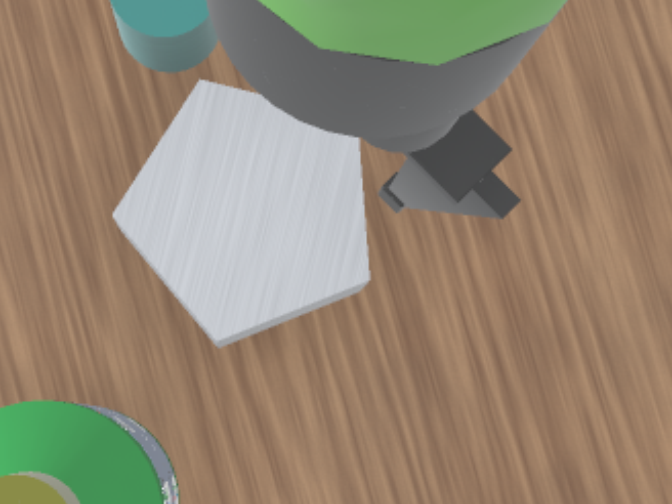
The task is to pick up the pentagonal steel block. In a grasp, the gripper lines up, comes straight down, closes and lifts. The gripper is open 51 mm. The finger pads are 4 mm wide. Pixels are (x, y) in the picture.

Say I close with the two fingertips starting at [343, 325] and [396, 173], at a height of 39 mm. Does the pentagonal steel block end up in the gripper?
No
